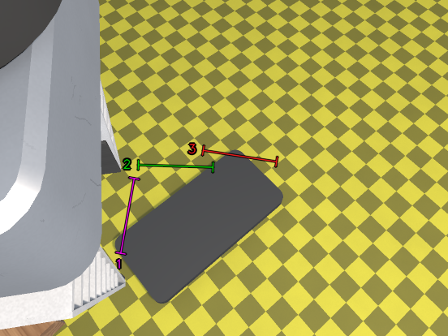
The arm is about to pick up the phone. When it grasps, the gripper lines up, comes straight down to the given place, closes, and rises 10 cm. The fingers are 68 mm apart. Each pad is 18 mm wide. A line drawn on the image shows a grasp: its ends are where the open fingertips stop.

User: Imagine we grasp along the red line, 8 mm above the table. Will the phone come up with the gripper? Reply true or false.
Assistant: false
